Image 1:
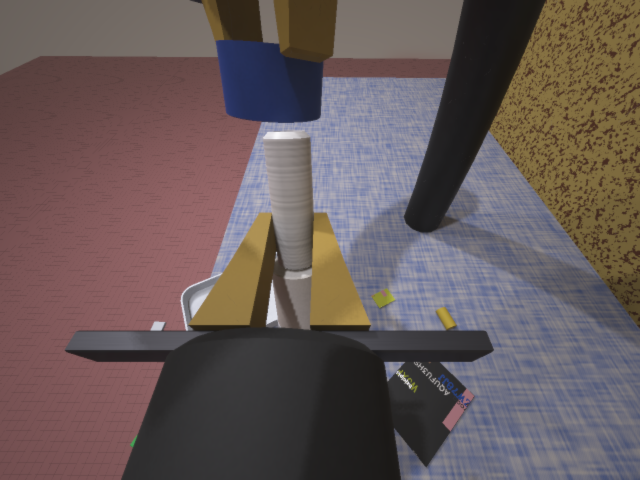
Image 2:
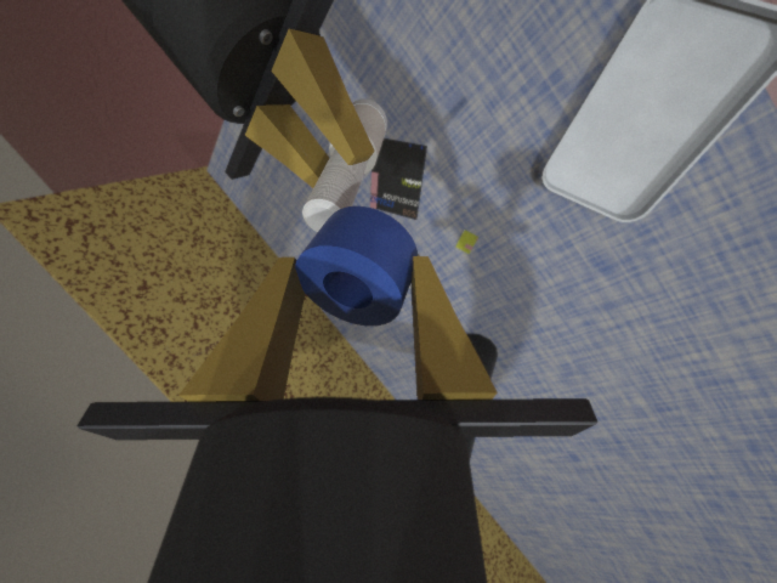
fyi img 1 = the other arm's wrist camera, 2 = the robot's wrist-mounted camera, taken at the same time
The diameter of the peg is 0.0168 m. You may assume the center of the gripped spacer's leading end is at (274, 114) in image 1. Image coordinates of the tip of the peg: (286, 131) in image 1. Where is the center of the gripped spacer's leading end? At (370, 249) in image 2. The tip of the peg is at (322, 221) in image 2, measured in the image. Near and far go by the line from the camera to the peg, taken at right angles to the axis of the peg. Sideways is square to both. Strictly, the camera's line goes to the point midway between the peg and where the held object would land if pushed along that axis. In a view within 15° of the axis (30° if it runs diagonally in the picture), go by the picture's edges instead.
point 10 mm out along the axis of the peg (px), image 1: (283, 98)
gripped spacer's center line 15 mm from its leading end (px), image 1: (272, 69)
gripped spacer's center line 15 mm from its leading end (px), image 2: (355, 277)
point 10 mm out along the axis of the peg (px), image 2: (315, 238)
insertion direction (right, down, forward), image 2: [0.12, -0.77, 0.63]
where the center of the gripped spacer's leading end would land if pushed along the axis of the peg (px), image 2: (372, 239)
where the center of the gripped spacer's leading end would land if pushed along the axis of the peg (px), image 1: (276, 129)
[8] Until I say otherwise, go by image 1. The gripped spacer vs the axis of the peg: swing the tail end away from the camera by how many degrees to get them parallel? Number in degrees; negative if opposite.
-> 10
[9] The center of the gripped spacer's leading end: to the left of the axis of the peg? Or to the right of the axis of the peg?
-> left
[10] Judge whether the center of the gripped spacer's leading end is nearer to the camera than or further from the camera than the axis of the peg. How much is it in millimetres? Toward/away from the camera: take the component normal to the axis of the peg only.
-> 19.5 mm further
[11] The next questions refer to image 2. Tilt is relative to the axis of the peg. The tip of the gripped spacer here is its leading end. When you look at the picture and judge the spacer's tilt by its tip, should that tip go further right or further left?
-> The tip should go further left.
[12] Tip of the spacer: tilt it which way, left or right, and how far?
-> 10° to the left
